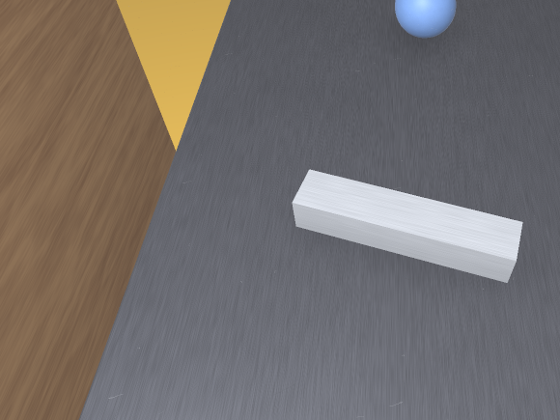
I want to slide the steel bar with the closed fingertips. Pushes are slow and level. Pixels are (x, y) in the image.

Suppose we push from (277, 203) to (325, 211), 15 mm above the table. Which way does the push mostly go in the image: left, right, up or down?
right

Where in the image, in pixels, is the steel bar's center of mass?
(405, 224)

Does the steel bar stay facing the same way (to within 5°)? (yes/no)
yes
